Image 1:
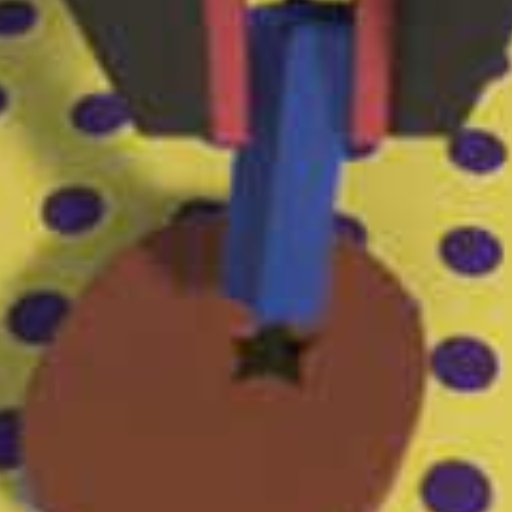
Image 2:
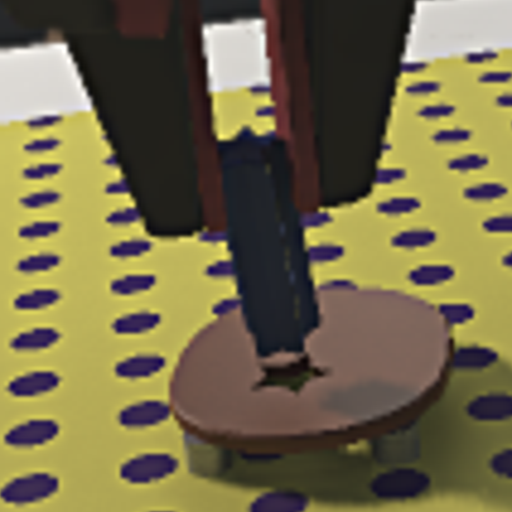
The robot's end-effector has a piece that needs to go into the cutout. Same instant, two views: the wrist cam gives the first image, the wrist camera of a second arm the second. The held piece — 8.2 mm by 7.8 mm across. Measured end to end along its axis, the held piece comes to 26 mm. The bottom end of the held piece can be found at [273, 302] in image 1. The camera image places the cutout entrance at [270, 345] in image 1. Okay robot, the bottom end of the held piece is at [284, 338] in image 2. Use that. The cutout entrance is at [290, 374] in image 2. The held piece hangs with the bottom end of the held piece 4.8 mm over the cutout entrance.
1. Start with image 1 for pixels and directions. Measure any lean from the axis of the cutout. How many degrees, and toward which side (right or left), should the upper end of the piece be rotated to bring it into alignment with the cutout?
6° to the left
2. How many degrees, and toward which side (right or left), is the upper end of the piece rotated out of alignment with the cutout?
6° to the right
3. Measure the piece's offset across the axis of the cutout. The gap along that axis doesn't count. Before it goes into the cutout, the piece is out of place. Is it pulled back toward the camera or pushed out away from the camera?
Pushed out
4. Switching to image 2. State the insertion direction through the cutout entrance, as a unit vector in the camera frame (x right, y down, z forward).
[0.09, 0.91, 0.39]
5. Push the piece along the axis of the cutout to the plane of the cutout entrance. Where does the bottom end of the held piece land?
[289, 378]
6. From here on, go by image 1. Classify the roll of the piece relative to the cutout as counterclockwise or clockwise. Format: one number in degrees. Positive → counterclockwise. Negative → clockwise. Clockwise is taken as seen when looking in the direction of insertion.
21
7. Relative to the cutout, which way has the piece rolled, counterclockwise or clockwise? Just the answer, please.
counterclockwise
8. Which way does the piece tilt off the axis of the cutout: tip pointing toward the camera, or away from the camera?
toward
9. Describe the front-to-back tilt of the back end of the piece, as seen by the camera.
Leaning away from the camera
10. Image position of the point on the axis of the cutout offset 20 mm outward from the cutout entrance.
[268, 186]
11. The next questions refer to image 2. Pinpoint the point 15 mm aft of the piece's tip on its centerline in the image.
[261, 230]
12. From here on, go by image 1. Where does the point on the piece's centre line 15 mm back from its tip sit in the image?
[292, 142]
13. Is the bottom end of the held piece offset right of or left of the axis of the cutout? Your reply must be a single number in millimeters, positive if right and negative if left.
0.3
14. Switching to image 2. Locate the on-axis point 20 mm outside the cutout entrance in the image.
[265, 203]
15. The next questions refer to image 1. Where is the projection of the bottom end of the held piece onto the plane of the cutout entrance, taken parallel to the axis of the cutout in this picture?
[273, 336]
